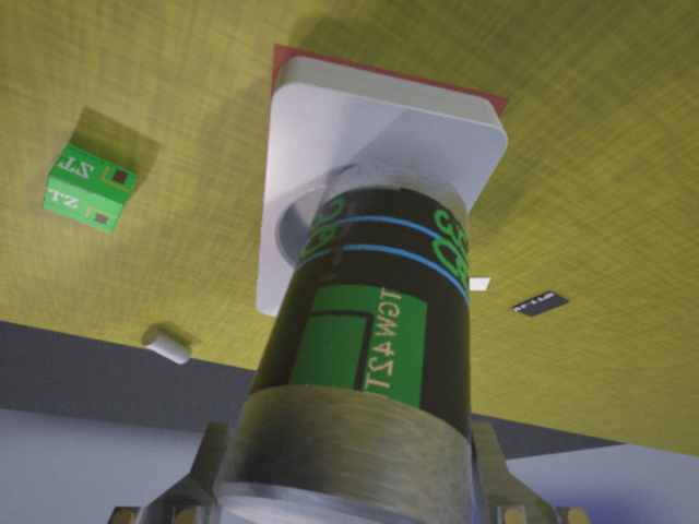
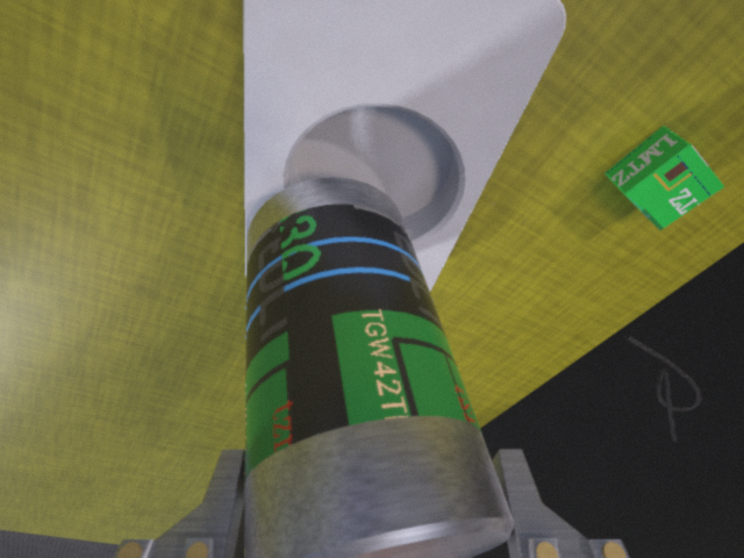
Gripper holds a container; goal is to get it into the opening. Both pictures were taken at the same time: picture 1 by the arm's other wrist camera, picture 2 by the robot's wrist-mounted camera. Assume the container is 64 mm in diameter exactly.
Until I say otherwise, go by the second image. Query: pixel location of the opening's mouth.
x=374, y=190

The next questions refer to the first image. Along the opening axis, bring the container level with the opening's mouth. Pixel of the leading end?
x=390, y=210

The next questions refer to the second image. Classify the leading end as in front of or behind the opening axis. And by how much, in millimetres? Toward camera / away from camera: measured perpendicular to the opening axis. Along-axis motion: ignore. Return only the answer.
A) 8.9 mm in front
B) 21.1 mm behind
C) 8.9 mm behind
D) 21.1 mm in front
B

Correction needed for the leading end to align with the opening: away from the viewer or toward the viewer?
toward

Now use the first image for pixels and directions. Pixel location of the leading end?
x=391, y=221

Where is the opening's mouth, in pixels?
x=347, y=241

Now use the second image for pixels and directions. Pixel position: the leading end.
x=327, y=240

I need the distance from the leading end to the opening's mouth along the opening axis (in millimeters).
7.0 mm

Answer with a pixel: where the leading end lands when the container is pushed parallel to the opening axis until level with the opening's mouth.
x=328, y=228

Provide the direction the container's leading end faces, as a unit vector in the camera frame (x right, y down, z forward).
[-0.19, -0.74, 0.65]

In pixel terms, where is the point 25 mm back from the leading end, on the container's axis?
x=335, y=285

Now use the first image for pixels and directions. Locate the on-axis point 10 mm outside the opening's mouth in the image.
x=347, y=256

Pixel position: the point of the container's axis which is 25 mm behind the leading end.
x=384, y=263

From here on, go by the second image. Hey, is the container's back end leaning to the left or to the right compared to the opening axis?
right

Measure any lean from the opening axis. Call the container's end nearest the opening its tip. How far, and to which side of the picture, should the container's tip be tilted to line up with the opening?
11° to the right

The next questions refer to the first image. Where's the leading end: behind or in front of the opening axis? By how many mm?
in front, 18.3 mm

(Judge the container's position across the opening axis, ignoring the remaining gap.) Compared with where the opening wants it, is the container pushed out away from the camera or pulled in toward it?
Pulled in

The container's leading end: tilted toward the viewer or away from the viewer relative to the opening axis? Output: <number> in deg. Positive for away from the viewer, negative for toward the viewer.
1
